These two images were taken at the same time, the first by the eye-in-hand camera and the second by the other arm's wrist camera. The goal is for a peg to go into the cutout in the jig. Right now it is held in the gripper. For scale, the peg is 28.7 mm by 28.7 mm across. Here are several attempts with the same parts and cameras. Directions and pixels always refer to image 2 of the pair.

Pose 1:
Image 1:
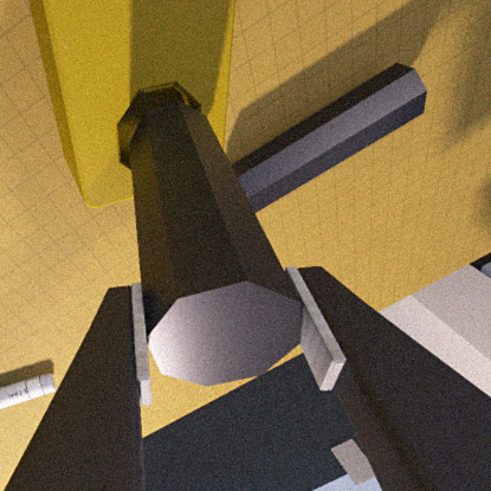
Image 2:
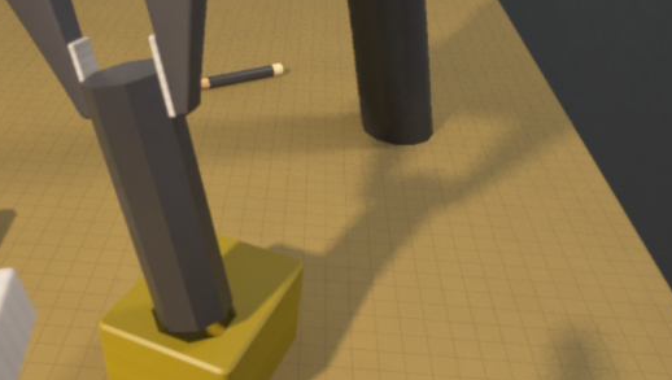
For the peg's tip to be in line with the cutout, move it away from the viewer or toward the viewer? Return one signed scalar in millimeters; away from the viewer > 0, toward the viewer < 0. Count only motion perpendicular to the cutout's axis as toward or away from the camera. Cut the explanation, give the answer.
+3.9
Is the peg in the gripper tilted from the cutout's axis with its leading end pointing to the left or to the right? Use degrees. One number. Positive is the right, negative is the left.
+11.9
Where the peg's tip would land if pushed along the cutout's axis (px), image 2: x=196, y=318
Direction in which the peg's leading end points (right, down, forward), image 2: [0.19, 0.82, 0.54]

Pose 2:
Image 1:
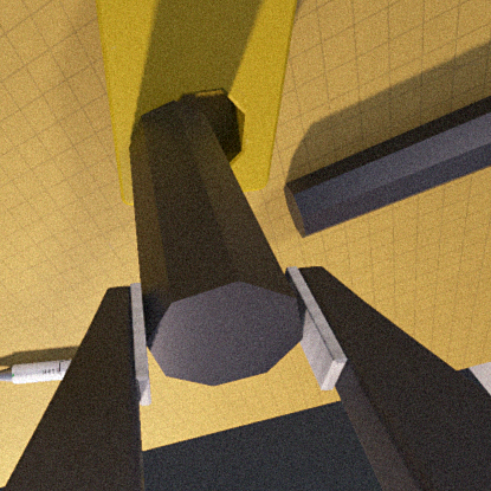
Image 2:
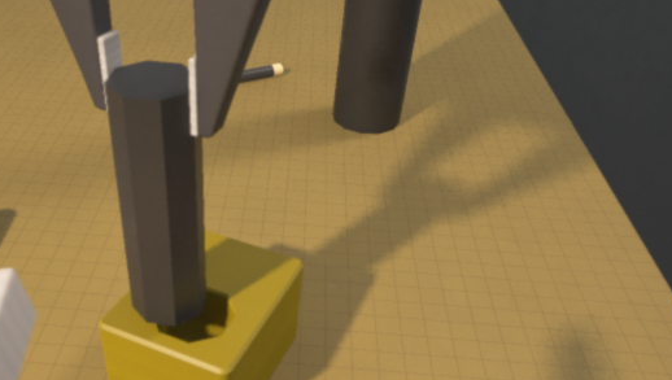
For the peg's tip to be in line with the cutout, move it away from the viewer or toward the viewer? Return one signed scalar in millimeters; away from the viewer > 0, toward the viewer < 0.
-6.2
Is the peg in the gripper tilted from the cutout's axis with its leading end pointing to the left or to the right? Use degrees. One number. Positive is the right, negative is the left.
0.0
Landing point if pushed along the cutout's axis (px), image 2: x=169, y=303
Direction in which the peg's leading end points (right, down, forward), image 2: [-0.03, 0.75, 0.66]
